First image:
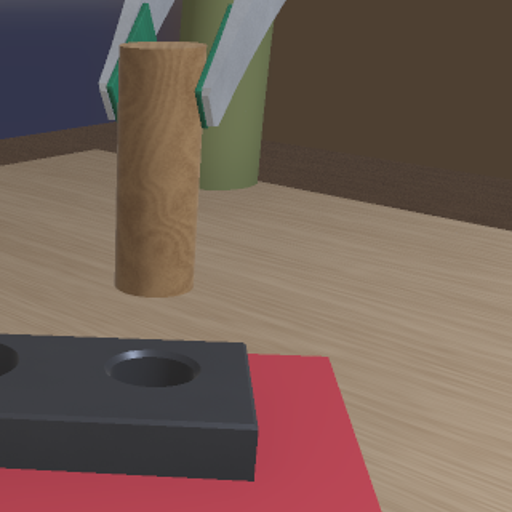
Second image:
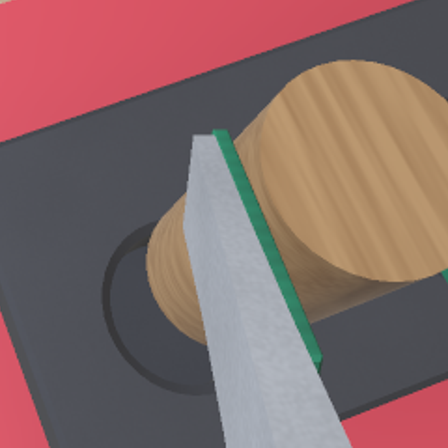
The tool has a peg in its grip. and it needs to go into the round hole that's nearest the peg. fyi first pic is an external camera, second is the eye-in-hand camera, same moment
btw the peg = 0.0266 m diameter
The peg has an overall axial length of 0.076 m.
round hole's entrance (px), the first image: (152, 367)
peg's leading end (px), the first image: (153, 285)
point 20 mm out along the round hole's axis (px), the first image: (154, 314)
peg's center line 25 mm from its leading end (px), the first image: (156, 211)
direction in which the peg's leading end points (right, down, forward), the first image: [0.01, 0.90, 0.43]
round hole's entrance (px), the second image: (185, 303)
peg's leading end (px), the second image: (220, 270)
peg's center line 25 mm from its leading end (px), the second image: (258, 244)
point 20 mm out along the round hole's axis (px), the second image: (208, 289)
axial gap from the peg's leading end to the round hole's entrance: 31 mm
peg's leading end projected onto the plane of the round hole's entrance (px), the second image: (184, 295)
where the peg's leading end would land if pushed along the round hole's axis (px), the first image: (150, 369)

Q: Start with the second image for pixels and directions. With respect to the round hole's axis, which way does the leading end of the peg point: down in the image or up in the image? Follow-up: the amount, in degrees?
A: 0°

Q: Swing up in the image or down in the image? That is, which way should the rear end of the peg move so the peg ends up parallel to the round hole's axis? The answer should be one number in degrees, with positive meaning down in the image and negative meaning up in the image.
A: 0

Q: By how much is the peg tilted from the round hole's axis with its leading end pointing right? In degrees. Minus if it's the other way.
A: 0

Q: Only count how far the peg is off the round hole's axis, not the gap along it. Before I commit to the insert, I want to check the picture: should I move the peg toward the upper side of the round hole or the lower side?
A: Move it toward the lower side in the picture.

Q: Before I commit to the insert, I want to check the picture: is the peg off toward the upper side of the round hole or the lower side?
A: It's off toward the upper side in the picture.

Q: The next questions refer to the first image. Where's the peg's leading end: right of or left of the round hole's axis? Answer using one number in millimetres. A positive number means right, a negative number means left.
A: -1
